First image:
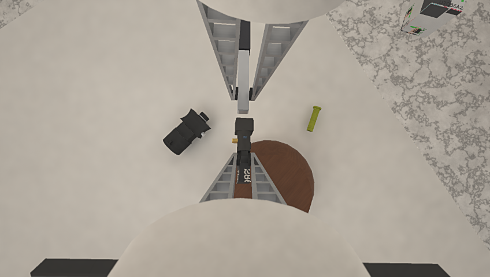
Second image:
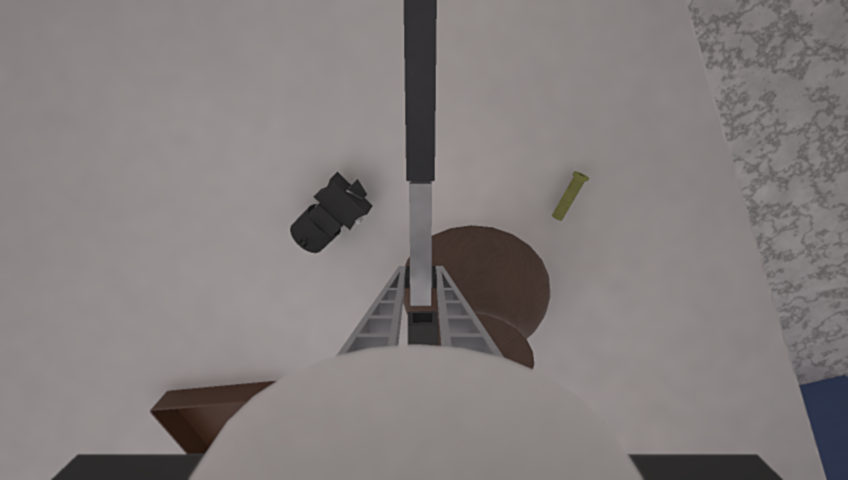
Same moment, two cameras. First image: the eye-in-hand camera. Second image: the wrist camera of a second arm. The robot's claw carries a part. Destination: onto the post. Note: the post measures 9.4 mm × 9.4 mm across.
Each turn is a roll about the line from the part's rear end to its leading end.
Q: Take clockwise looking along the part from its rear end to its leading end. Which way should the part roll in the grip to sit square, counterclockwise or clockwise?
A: Counterclockwise
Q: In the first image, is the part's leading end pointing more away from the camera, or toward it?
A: Away
